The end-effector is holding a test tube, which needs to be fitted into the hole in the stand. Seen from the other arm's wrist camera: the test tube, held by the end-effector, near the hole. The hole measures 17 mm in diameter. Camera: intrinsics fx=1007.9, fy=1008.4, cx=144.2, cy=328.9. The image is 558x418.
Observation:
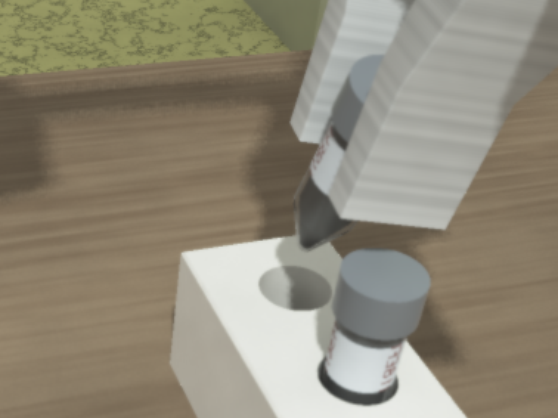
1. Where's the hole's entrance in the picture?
[295, 287]
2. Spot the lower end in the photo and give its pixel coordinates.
[304, 245]
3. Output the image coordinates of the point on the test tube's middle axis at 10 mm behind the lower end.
[320, 217]
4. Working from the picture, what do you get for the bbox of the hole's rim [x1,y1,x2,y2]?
[258, 265, 332, 311]
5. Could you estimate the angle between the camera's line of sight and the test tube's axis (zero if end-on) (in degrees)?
43 degrees
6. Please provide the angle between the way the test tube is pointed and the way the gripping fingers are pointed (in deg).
18 degrees
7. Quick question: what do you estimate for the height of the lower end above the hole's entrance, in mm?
12.5 mm
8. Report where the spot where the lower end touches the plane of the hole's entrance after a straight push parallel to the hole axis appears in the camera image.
[295, 289]
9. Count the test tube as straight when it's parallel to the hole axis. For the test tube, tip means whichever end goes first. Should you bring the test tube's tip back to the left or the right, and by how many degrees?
The right, 12°
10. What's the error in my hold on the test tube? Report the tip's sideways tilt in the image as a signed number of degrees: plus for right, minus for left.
-12°
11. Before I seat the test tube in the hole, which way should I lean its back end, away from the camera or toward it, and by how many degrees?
Away from the camera, by 14 degrees.
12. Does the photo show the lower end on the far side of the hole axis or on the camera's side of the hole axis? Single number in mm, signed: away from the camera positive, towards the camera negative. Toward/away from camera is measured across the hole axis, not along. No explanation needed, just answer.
-0.7
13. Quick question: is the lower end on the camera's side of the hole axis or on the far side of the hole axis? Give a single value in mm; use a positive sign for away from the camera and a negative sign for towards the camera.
-0.7
